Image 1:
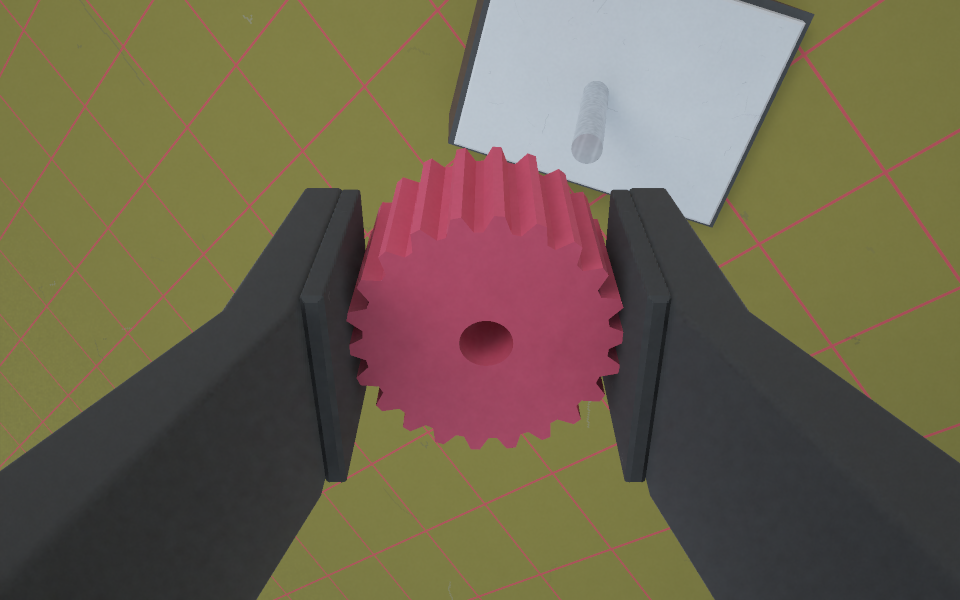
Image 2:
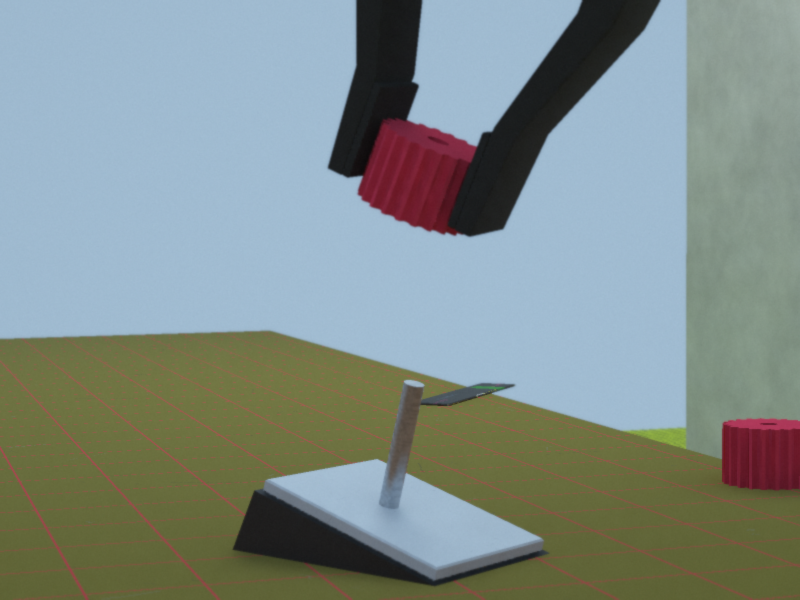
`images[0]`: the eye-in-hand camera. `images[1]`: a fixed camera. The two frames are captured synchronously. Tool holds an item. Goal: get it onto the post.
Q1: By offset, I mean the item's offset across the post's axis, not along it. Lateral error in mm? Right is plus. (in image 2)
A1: -9.4 mm

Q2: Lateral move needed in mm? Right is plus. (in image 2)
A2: 9.4 mm

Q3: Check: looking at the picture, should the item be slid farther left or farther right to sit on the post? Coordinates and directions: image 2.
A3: Farther right

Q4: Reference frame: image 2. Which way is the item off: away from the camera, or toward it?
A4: away

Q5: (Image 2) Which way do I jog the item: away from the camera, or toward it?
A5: toward

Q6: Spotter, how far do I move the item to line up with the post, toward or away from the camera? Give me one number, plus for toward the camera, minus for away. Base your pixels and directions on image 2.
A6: +4.1 mm

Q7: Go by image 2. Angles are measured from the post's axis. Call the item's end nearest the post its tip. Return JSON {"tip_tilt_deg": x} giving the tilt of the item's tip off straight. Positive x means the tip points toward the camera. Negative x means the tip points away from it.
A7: {"tip_tilt_deg": -4}

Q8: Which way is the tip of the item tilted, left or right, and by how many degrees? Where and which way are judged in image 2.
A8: Left, 9 degrees

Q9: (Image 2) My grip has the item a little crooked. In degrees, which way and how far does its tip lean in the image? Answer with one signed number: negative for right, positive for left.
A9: 9°
